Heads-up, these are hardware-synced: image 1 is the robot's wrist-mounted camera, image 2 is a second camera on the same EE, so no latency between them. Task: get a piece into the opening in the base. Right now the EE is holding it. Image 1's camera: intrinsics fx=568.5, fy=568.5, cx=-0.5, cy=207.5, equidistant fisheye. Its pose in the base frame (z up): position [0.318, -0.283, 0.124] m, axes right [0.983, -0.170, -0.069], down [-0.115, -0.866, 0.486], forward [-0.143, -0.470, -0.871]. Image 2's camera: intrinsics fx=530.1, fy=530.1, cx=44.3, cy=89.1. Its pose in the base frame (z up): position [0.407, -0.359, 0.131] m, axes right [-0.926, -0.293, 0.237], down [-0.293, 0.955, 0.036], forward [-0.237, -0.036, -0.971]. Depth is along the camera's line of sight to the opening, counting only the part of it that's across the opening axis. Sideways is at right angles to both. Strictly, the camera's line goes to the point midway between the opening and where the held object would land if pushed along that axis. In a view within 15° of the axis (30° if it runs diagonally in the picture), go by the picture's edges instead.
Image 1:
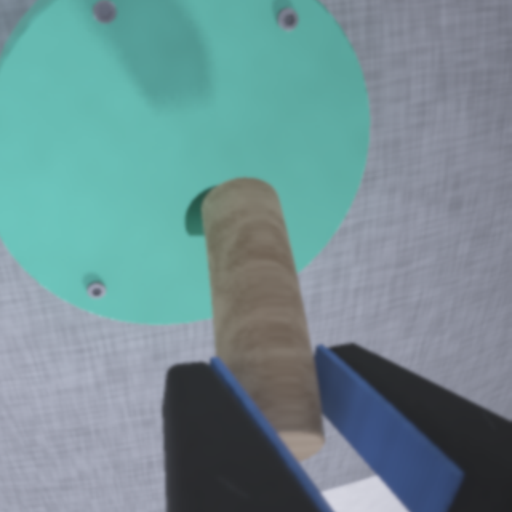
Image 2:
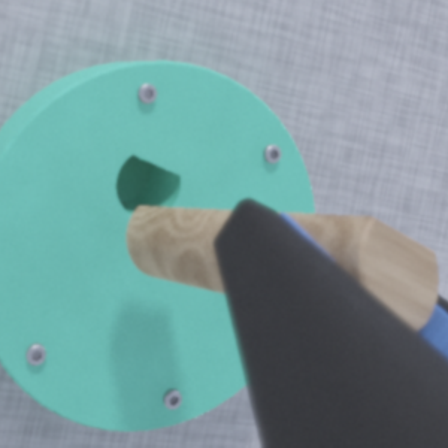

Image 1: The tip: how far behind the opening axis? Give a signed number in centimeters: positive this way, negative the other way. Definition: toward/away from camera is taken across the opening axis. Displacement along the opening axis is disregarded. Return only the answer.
-0.80
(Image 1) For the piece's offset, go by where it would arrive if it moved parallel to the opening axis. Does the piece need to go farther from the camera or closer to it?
Farther from the camera, by 8.0 mm.
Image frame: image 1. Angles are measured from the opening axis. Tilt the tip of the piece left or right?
Left
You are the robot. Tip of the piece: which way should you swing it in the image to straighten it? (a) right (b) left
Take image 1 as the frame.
b
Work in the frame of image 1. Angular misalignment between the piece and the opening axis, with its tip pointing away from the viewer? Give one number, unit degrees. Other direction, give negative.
-10
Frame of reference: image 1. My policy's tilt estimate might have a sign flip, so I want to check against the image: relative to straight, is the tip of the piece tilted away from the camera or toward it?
The tip is tilted toward the camera.
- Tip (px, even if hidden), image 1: (240, 205)
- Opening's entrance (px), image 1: (219, 217)
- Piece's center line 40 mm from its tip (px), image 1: (267, 390)
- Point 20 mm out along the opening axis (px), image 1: (245, 269)
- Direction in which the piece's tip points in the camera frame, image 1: [0.16, -0.70, 0.69]
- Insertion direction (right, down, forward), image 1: [0.07, -0.49, 0.87]
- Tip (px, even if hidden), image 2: (156, 237)
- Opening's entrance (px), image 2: (148, 184)
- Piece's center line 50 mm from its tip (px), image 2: (400, 268)
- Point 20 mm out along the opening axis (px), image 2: (192, 205)
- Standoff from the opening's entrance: 1.19 cm
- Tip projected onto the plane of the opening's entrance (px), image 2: (133, 222)
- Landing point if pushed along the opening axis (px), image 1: (224, 179)
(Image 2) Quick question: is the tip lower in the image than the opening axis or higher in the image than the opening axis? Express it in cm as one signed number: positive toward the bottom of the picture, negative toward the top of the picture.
0.93
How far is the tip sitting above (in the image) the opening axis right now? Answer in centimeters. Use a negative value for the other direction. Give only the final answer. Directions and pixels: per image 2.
-0.93
